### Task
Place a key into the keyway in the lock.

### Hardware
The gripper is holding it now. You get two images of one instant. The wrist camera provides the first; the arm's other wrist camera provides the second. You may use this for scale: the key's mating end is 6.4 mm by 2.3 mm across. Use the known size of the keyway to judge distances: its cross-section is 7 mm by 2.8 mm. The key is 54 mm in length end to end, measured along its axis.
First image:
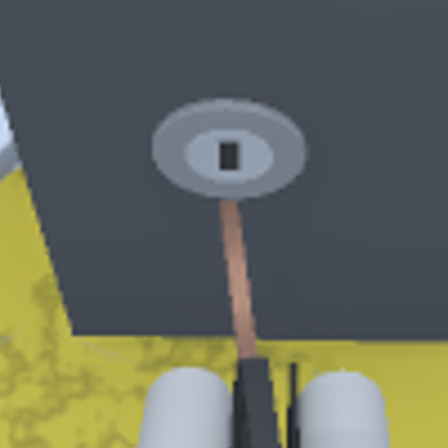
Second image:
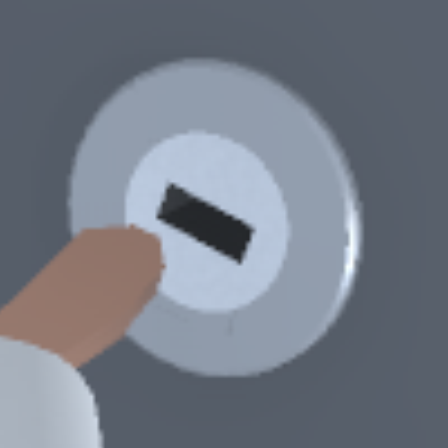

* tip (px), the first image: (227,205)
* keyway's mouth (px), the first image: (229,156)
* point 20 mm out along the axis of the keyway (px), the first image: (224,280)
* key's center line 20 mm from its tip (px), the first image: (243,321)
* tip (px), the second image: (141,245)
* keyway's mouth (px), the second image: (205,222)
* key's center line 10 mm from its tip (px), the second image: (78,309)
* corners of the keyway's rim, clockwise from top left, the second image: (169,181), (255,227), (241,264), (156,218)
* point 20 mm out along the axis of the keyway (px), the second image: (55,295)
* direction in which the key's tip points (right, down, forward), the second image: [0.47, -0.49, 0.73]
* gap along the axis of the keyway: 7.7 mm
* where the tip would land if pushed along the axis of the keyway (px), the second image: (196,219)
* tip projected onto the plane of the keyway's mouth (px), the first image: (229,159)

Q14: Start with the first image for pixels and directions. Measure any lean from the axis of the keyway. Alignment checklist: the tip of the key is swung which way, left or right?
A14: left

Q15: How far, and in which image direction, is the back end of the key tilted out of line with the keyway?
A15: 7° to the right

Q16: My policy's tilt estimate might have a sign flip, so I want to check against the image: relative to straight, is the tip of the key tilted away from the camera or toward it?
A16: The tip is tilted away from the camera.

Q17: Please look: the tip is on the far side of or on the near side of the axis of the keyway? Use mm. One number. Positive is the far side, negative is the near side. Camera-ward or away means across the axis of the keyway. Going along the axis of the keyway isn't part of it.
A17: +0.7
